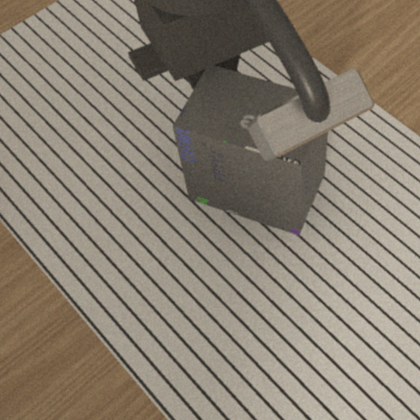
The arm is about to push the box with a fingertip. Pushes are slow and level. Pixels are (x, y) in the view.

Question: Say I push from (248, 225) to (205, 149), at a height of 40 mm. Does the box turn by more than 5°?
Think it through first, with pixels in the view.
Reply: In the view, it goes mostly up.
The center of mass is at (255, 152).
The push's line passes left of the center of mass.
Pushing up, left of the center of mass, turns it clockwise.
Answer: Yes.
